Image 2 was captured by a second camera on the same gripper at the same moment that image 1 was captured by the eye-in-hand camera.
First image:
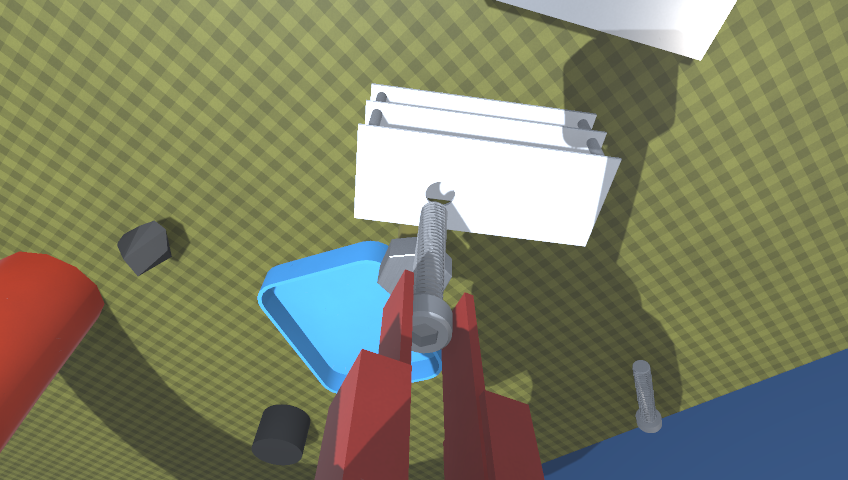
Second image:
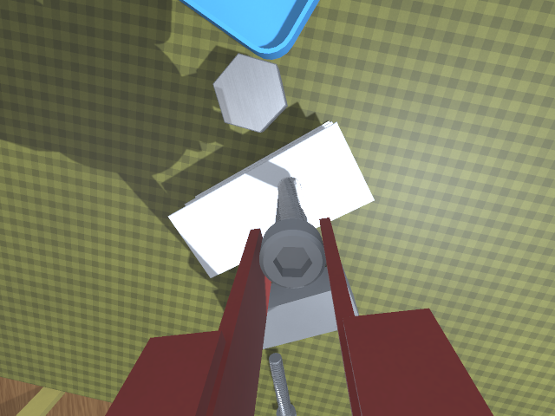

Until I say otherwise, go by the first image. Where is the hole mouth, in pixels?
(440, 194)
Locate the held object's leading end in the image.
(434, 212)
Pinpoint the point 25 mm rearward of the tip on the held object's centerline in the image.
(431, 245)
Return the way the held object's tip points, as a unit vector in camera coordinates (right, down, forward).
[0.07, -0.57, 0.82]
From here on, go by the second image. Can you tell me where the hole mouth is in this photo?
(289, 188)
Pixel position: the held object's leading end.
(290, 188)
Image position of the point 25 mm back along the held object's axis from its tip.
(290, 203)
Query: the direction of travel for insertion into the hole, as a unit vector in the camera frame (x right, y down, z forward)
[0.09, -0.31, 0.95]
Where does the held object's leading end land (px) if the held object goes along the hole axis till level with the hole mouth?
(290, 183)
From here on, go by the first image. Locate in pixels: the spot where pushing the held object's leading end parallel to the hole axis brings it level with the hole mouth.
(434, 197)
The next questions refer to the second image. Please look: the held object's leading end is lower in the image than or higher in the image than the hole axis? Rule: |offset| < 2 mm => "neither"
Higher
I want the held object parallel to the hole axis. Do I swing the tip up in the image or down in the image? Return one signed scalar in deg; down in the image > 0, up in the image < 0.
2
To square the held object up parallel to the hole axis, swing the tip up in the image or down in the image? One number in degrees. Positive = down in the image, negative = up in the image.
2
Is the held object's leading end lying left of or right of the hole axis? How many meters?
0.001 m right
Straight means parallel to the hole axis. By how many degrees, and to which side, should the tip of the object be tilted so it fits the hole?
3° to the right
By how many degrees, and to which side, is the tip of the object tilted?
3° to the left
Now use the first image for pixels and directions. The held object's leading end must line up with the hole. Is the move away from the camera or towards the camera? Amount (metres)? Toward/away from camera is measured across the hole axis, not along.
0.002 m towards
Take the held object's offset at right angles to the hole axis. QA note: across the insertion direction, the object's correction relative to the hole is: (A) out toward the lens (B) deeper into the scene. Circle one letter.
A
